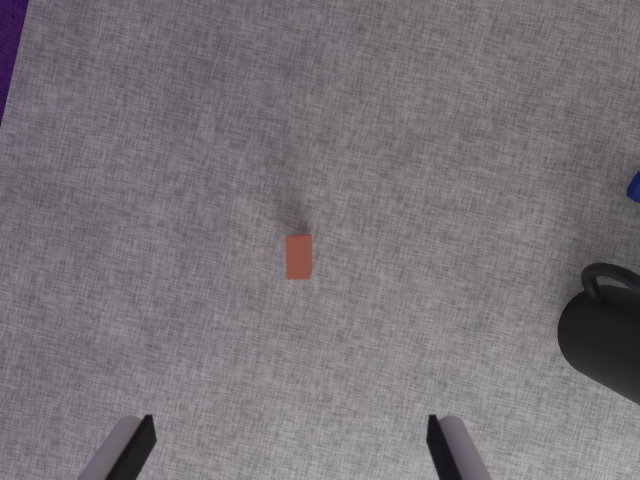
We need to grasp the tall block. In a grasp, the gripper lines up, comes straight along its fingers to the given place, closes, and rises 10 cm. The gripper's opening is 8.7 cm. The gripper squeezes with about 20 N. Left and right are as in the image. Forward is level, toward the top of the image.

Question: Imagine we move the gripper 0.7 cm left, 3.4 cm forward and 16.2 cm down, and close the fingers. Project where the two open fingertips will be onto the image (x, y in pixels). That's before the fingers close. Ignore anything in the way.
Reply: [245, 266] and [354, 266]

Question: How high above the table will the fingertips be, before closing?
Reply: 2.5 cm

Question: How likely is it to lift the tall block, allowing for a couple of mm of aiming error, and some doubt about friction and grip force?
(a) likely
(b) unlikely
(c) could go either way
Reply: a

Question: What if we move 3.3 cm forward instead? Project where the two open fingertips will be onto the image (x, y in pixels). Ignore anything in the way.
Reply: [153, 324] and [428, 324]

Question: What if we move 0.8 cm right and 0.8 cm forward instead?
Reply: [180, 403] and [453, 402]

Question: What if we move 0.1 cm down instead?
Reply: [156, 425] and [426, 425]

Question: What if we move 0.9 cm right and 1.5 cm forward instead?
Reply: [184, 382] and [456, 382]
